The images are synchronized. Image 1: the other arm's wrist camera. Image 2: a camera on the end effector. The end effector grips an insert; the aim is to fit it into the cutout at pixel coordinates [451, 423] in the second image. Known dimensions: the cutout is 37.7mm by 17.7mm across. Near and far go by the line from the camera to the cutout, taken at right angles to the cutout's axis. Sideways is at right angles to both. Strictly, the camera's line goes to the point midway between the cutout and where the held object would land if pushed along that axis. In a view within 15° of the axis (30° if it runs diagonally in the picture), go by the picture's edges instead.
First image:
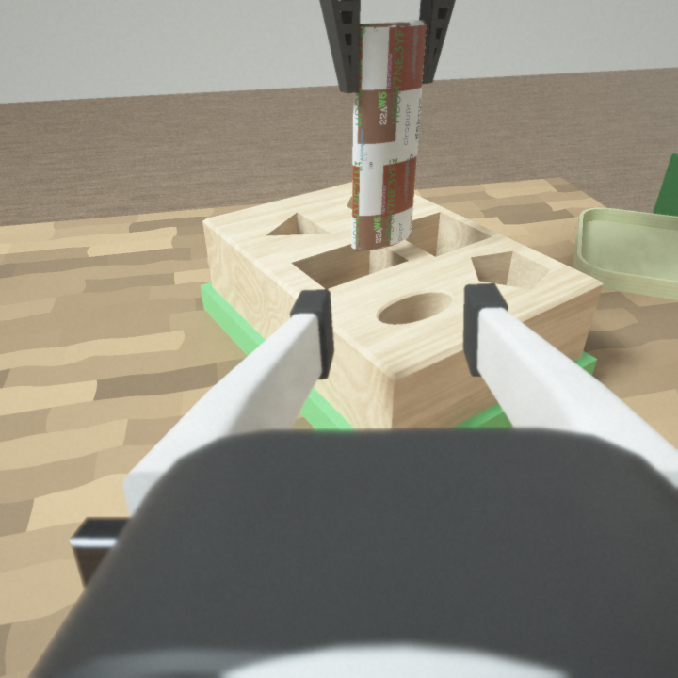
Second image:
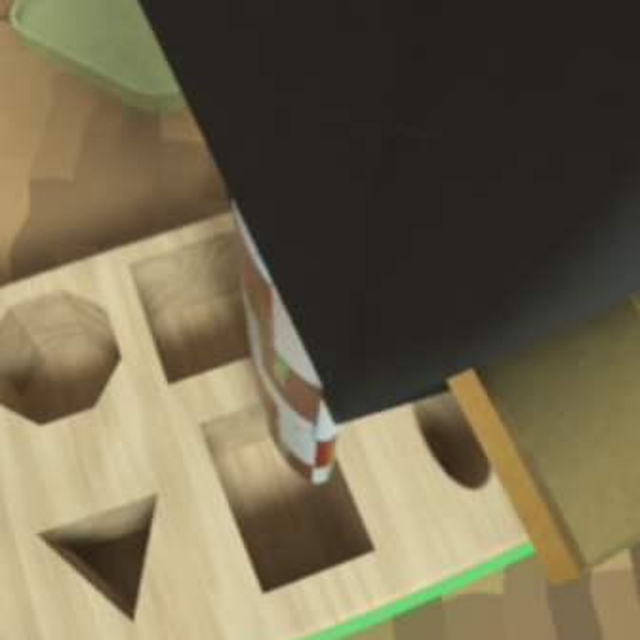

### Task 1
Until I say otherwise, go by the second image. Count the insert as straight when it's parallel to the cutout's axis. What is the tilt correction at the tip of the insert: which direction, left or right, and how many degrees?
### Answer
Left, 3°
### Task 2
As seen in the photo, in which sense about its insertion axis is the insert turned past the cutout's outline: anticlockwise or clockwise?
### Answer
anticlockwise
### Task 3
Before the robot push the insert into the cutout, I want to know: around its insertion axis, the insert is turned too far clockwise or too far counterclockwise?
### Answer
Too far counterclockwise
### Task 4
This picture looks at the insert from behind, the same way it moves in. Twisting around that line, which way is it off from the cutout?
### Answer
Counterclockwise.
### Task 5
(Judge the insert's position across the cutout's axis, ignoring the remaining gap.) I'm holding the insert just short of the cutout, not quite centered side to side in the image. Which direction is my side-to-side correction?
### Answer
Rightward.
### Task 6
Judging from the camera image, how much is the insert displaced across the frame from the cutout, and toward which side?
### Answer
36.1 mm toward the left
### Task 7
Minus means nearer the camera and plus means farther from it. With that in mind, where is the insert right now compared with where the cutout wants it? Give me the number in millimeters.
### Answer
-24.1 mm
